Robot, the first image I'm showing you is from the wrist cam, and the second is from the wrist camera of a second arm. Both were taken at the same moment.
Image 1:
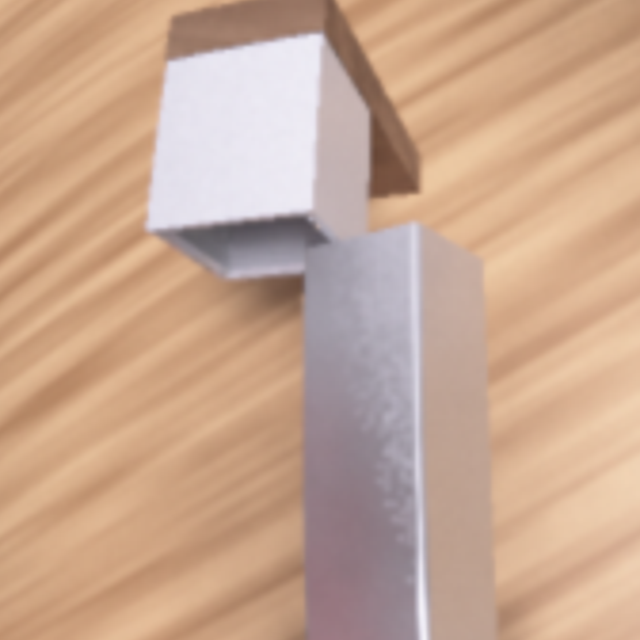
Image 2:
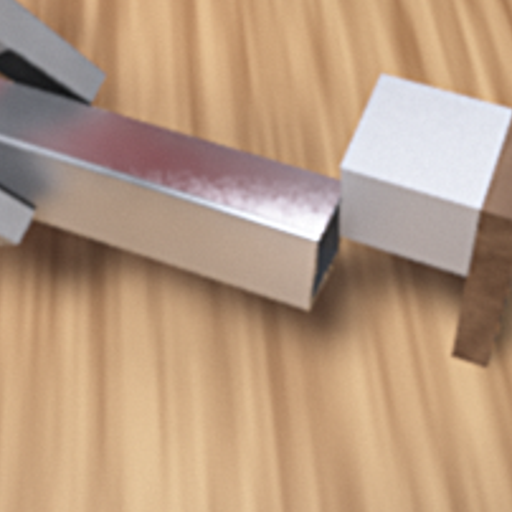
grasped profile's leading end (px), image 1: (395, 255)
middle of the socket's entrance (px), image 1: (261, 249)
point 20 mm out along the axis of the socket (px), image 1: (256, 385)
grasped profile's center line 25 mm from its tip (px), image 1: (397, 424)
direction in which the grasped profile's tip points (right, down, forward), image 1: [-0.03, -0.97, 0.23]
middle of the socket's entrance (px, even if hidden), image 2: (360, 155)
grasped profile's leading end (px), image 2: (328, 245)
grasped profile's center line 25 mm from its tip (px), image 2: (215, 210)
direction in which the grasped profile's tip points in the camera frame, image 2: [0.93, 0.26, -0.26]
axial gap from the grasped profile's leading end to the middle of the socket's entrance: 0.2 mm
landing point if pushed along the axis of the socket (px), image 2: (330, 246)
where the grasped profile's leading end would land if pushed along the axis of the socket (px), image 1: (395, 254)
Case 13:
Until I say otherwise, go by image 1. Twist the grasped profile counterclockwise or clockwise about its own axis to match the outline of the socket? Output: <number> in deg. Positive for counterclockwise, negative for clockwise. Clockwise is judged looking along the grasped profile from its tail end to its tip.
-19
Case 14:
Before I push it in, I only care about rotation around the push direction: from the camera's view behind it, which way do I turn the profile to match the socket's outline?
Clockwise
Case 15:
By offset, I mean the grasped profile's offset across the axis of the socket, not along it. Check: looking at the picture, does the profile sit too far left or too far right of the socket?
Too far right
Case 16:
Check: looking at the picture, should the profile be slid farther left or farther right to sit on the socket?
Farther left
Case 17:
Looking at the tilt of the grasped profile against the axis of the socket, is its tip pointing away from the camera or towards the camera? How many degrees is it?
0°
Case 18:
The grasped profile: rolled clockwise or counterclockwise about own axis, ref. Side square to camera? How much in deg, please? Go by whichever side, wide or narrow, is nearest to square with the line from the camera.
33° counterclockwise
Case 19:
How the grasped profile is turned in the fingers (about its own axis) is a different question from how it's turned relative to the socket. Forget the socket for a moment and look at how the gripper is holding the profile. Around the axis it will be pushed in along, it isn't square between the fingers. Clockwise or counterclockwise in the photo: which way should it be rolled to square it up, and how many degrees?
clockwise, 29 degrees
